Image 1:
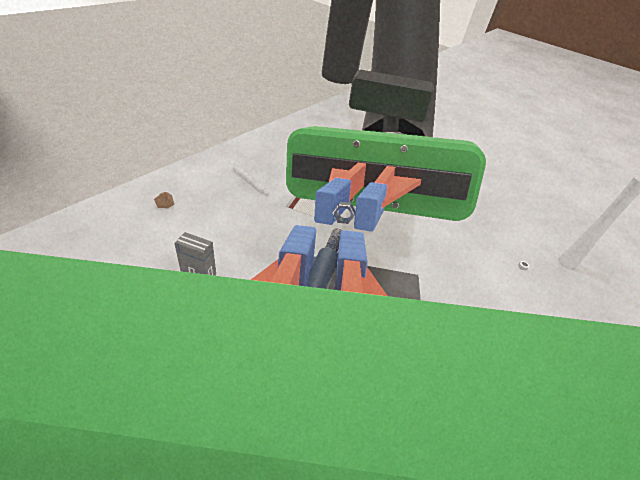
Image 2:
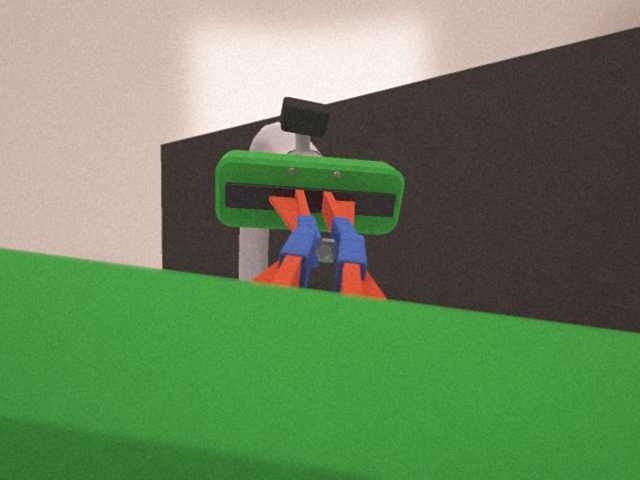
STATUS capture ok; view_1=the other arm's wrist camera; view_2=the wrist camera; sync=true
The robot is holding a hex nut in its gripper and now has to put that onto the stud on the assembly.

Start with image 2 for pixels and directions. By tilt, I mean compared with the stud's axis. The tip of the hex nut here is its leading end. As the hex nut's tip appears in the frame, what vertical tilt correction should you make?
Tip tilted down
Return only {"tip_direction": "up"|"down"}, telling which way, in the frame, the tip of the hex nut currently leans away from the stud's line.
{"tip_direction": "up"}
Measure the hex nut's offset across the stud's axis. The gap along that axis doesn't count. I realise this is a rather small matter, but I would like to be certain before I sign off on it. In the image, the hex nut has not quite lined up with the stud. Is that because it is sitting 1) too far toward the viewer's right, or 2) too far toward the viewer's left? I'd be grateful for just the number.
1
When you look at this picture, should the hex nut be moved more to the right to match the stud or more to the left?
left
